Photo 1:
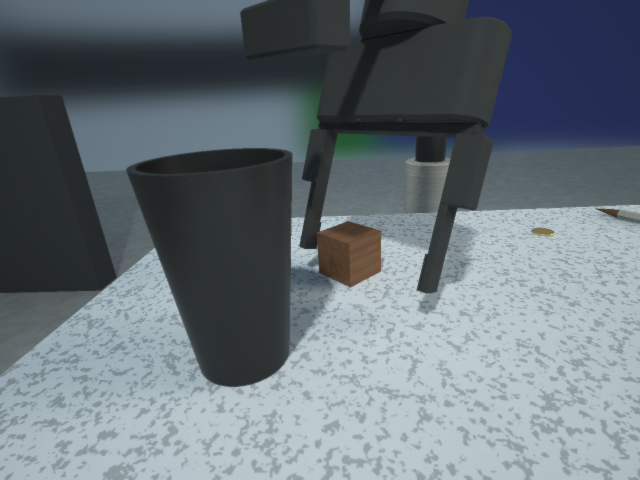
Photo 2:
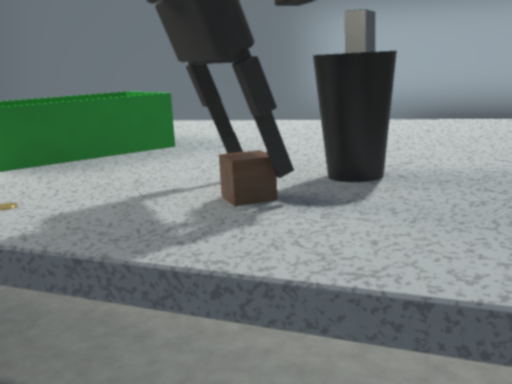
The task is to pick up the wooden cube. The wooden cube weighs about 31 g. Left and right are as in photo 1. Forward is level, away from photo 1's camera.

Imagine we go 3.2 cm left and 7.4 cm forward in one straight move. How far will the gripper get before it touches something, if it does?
About 6.7 cm
